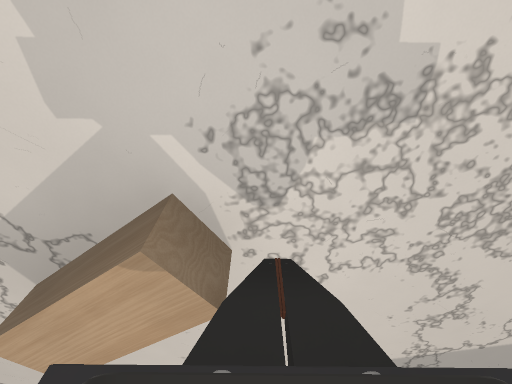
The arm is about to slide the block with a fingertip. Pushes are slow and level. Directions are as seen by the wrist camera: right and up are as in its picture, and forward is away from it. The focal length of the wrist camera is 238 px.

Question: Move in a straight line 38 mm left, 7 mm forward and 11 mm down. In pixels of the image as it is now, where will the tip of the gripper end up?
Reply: [194, 279]

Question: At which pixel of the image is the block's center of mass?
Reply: [112, 296]

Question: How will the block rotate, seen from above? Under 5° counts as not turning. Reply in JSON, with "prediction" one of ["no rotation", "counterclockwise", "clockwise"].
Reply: {"prediction": "no rotation"}
